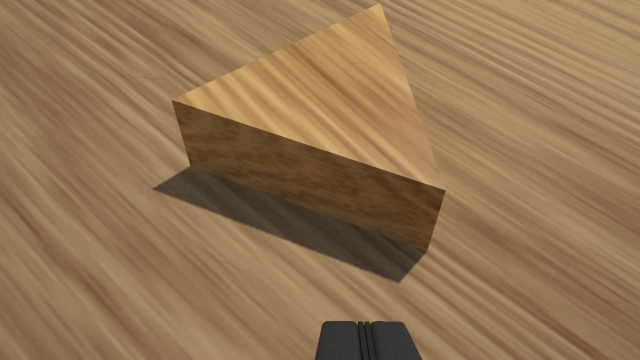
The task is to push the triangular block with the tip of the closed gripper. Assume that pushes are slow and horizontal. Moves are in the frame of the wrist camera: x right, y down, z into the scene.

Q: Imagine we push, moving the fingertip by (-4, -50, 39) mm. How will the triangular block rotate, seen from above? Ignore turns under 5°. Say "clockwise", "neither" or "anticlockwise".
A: anticlockwise
